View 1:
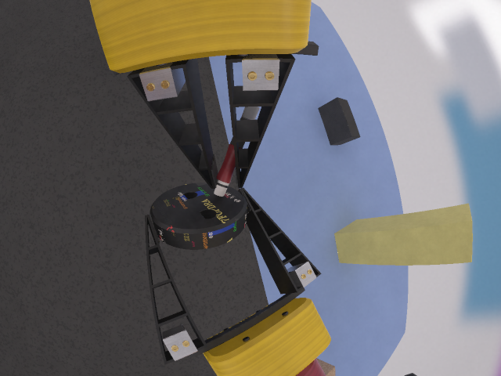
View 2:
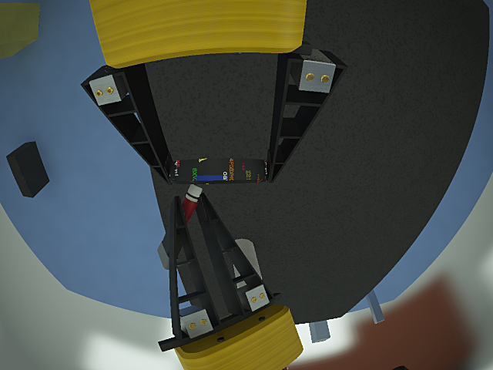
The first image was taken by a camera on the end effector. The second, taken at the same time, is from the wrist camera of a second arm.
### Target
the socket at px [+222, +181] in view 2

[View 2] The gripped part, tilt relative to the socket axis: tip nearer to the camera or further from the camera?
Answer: Nearer

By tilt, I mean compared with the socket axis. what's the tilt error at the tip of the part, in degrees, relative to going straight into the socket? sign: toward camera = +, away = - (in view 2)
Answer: +6°

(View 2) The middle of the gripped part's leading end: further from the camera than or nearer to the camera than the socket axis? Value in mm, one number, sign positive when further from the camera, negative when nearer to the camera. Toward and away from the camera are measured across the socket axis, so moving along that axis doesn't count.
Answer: -13

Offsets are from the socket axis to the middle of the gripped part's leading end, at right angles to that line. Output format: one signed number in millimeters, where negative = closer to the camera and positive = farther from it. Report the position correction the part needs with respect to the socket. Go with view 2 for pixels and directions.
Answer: 13

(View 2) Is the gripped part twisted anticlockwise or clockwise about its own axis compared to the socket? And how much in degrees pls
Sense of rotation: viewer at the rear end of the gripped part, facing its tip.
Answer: Can't tell exactly from this view: probably between 57° clockwise and 23° clockwise. A closer look or another angle would help.

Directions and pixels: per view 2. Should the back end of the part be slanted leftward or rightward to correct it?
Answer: It should be slanted rightward.

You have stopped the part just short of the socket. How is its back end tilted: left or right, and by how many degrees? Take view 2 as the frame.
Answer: Left, 27°
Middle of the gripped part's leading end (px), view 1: [217, 194]
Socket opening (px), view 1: [189, 195]
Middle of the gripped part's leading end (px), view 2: [197, 185]
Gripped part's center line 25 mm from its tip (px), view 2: [185, 212]
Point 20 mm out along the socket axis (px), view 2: [222, 204]
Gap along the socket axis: 2 mm
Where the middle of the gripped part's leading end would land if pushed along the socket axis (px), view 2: [197, 182]
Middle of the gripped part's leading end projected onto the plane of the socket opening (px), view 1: [217, 196]
